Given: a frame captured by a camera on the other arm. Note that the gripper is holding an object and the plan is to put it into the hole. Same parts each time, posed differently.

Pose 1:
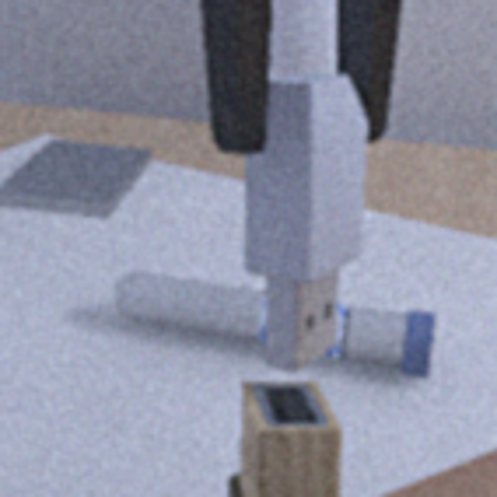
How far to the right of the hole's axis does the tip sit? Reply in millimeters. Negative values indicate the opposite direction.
1.4
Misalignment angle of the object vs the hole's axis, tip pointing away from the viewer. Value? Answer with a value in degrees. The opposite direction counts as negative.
3
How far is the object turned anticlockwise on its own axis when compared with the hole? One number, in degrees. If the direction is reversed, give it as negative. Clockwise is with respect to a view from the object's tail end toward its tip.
-35
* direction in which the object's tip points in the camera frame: [0.00, 0.98, 0.18]

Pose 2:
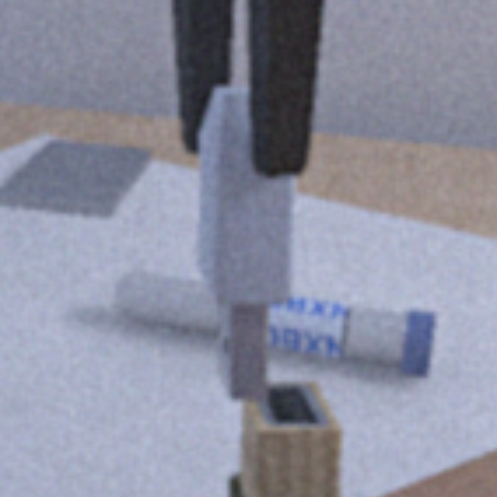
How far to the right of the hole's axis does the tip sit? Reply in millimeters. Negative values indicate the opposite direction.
-5.8
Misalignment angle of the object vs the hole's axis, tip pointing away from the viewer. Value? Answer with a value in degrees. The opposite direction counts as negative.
1
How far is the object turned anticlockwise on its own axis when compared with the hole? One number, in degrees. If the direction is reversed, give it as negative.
2
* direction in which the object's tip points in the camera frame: [0.00, 0.99, 0.14]

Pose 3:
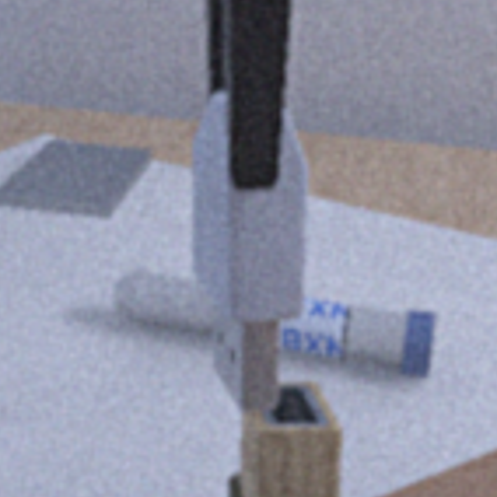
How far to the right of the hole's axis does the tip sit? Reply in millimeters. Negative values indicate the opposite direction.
-5.4
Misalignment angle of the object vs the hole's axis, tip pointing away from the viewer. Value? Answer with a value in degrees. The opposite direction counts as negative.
8
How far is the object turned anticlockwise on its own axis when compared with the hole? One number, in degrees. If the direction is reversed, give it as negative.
11
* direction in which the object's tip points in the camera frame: [0.02, 0.96, 0.27]

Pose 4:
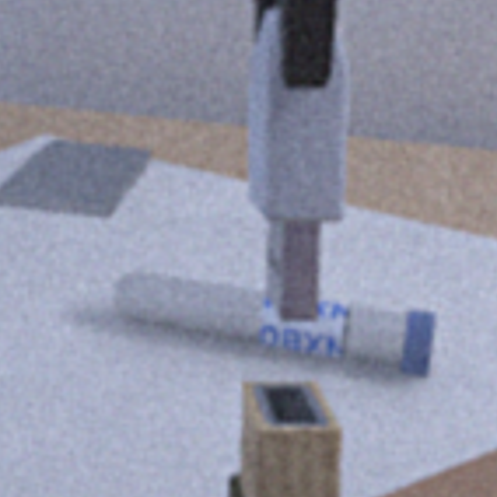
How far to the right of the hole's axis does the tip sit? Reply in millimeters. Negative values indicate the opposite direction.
0.0
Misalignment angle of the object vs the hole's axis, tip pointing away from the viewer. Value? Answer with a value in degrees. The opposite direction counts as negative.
0
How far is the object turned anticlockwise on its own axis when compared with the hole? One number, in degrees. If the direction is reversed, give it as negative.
0
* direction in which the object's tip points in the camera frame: [0.00, 0.99, 0.13]

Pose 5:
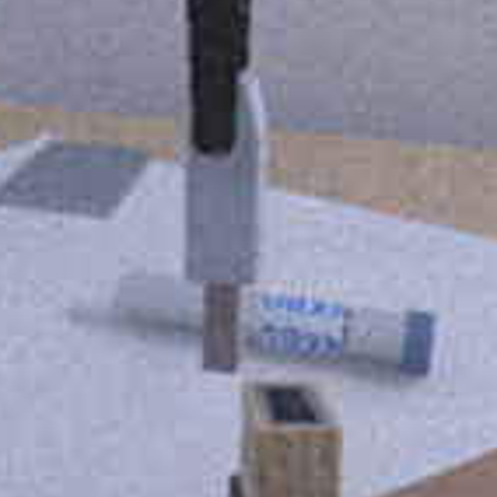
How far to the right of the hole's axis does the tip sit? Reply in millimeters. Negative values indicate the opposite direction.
-8.2
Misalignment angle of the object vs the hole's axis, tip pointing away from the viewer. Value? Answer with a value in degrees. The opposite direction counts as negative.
5
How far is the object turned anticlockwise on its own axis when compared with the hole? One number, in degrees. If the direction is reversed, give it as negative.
-9
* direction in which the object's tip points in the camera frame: [0.00, 0.98, 0.21]

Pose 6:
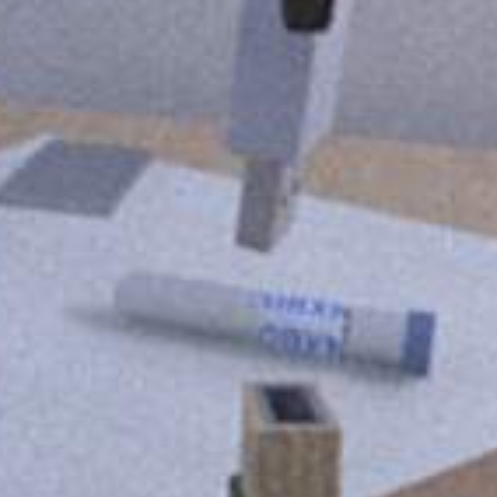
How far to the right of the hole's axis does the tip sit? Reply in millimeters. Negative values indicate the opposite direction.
-3.2
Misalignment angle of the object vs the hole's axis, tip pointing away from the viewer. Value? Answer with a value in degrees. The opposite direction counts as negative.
13
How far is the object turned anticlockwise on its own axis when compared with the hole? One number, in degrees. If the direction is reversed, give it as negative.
-23
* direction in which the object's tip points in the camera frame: [-0.08, 0.93, 0.36]

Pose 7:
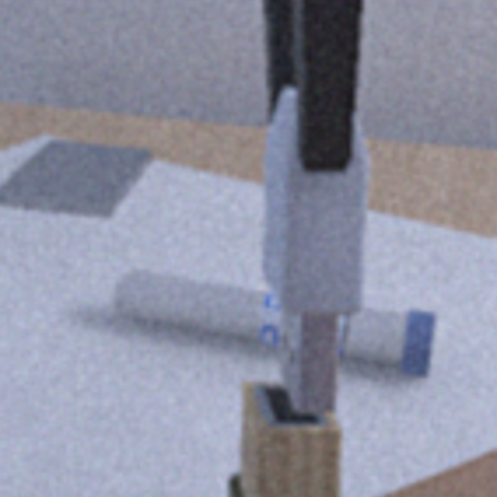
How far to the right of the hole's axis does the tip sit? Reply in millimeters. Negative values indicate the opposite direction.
2.1
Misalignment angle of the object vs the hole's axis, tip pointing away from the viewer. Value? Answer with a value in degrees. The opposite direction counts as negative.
1
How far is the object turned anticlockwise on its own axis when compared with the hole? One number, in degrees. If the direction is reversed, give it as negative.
0
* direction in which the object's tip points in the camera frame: [0.00, 0.99, 0.15]

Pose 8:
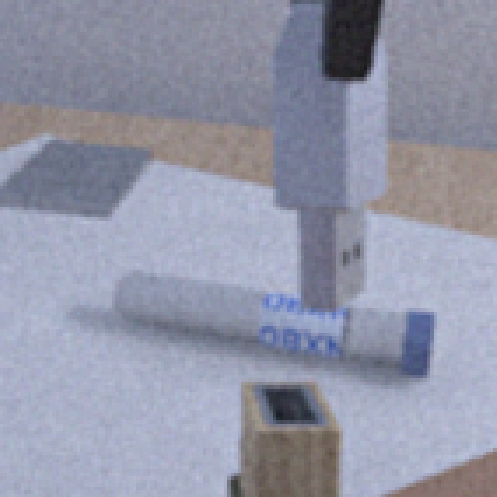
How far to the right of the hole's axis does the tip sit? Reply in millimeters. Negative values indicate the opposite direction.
5.0
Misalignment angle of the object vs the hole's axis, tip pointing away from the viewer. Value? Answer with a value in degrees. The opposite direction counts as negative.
-1
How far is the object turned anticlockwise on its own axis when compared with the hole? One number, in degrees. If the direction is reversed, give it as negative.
-29
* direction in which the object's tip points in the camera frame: [0.03, 0.99, 0.11]
